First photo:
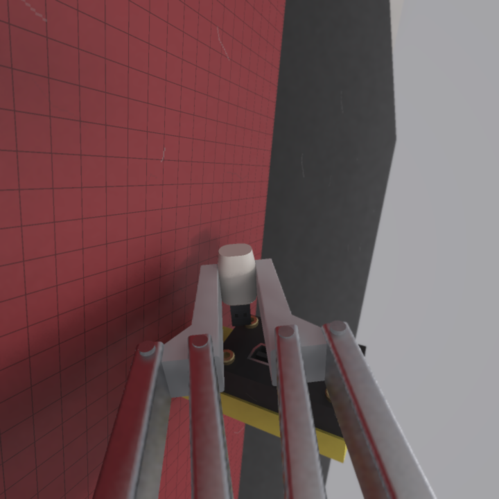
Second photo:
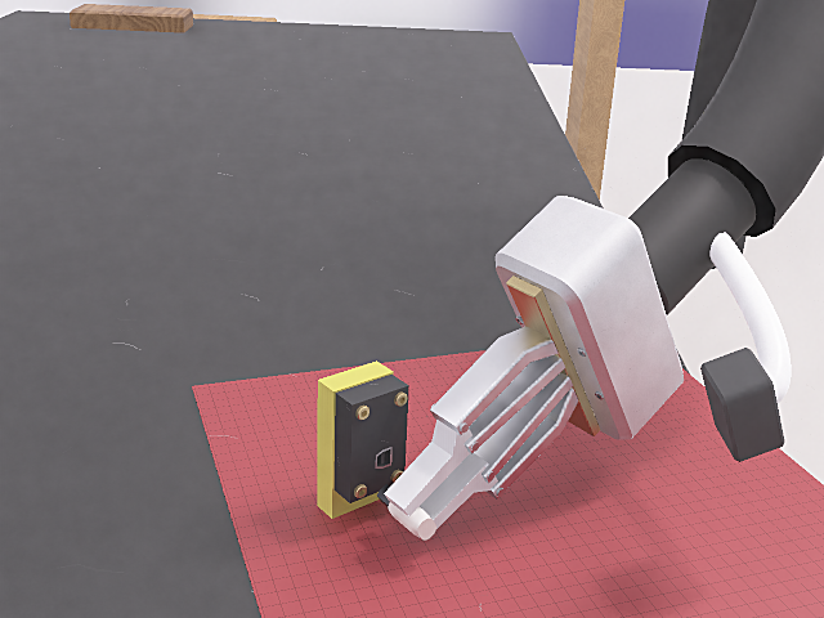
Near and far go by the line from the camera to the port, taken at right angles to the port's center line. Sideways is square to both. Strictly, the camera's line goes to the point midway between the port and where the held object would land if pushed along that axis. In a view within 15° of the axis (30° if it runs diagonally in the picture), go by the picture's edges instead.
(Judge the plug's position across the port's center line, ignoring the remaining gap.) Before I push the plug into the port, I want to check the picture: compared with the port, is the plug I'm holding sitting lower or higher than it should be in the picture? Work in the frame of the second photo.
lower

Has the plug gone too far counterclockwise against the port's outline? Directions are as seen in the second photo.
Yes
